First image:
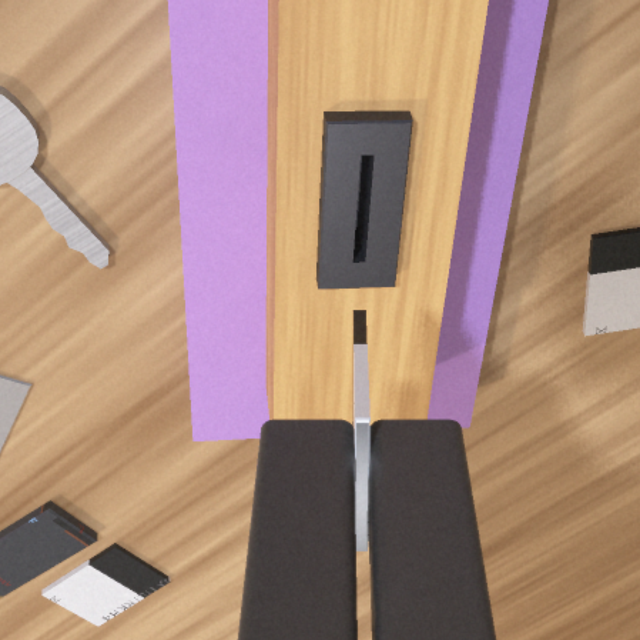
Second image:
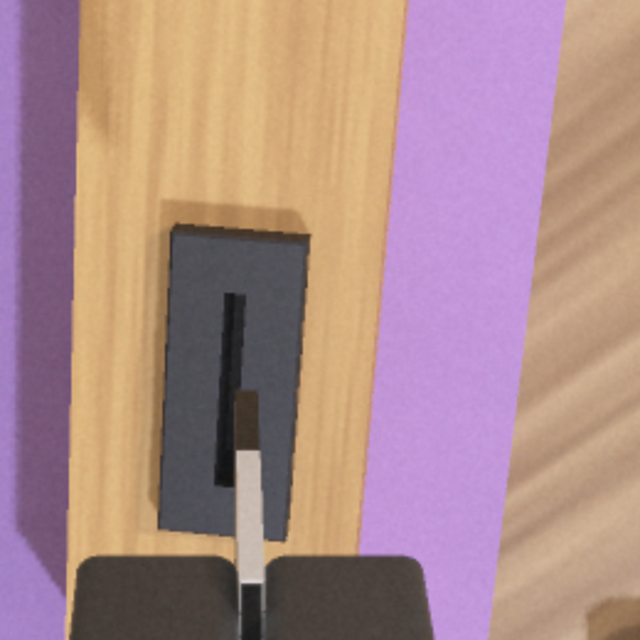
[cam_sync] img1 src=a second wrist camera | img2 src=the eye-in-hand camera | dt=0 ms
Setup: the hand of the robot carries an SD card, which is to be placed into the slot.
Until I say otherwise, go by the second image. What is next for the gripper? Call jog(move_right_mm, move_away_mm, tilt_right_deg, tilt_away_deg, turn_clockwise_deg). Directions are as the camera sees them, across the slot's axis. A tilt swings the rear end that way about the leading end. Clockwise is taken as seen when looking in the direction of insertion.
jog(-5.3, 5.5, -10, -8, 2)
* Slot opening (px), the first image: (363,210)
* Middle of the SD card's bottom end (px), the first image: (358,372)
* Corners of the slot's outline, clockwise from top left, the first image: (360,154), (374,154), (365,262), (352,262)
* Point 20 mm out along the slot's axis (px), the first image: (378,271)
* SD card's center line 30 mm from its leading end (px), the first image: (361,480)
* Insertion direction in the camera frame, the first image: [-0.13, -0.68, 0.72]
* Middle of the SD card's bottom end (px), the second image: (245,497)
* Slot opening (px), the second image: (229,392)
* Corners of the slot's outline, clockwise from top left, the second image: (224,292), (246,294), (234,487), (213,485)
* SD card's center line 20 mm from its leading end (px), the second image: (248,615)
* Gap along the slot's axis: 43.0 mm
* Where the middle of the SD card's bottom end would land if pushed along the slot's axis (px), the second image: (285,365)
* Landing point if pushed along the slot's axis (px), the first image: (328,228)
